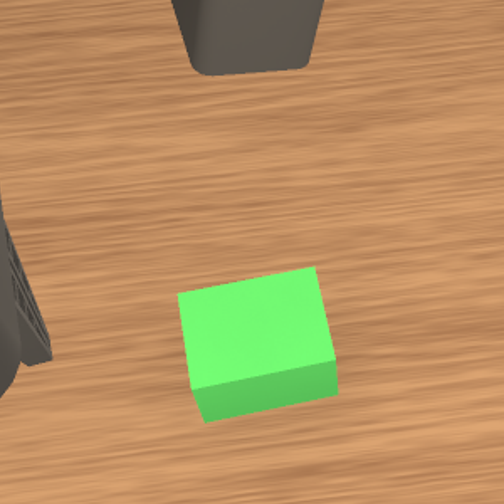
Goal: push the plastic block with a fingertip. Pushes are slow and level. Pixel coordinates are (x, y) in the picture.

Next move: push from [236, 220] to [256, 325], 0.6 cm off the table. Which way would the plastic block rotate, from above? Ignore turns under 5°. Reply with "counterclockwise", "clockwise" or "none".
none

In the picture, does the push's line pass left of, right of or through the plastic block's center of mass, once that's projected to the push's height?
Through it
